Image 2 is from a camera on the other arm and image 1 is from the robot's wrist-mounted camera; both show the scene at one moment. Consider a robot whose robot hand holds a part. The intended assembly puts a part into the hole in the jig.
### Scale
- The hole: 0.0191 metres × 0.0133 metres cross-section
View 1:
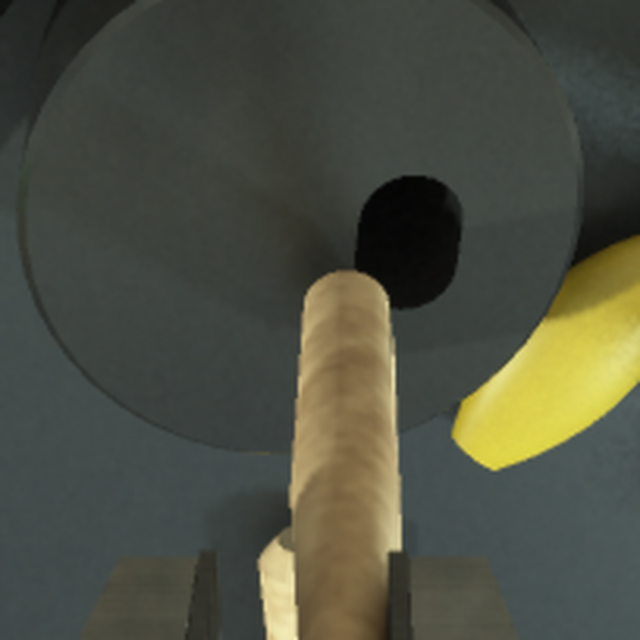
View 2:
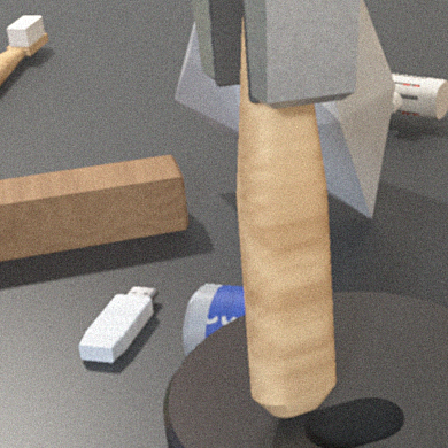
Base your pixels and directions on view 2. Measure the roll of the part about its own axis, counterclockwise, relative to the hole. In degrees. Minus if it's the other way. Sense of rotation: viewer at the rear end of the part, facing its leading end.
11

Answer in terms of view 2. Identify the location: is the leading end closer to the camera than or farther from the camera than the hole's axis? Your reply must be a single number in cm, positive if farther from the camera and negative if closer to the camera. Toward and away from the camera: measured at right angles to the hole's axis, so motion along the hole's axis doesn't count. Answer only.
0.4

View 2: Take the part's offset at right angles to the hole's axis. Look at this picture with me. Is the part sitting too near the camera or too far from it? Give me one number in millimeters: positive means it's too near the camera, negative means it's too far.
-4 mm

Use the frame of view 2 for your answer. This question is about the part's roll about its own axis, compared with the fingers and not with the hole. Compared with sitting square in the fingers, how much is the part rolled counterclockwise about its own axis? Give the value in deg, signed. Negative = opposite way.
6

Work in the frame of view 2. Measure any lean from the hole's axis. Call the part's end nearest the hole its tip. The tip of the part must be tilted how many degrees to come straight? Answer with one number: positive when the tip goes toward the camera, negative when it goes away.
-8°

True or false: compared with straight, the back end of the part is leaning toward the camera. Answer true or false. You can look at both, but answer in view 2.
false
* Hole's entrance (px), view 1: (408, 243)
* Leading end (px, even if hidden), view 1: (349, 315)
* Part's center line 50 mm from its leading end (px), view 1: (345, 564)
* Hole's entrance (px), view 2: (354, 422)
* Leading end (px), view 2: (295, 406)
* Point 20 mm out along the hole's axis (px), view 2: (351, 332)
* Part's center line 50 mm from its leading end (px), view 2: (279, 149)
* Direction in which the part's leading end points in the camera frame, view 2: [0.02, 0.95, 0.31]
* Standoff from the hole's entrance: 0.2 cm
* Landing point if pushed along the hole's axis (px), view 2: (295, 414)
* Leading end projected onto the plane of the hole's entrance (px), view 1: (347, 307)

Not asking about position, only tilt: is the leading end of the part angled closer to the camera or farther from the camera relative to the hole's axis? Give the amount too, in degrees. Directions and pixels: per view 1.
Farther, 5°

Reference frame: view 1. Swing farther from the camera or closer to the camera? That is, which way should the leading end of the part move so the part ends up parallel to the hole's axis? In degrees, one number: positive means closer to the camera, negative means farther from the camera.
5

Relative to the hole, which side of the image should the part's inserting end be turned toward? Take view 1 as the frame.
Left

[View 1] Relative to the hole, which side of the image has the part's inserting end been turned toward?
Right

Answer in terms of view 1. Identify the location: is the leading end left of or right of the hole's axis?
Left

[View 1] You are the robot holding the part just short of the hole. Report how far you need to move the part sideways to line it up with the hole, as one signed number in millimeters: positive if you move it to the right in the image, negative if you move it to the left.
+10 mm
